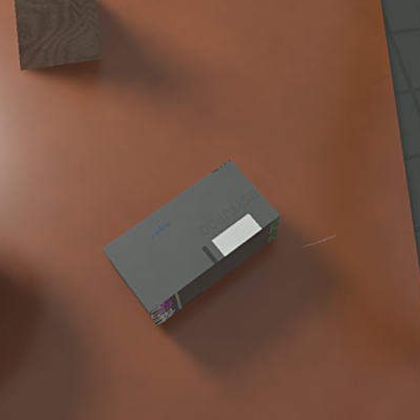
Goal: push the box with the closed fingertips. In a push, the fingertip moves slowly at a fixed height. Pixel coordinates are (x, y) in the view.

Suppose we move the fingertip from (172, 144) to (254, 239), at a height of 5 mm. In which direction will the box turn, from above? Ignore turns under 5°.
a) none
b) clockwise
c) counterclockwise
b
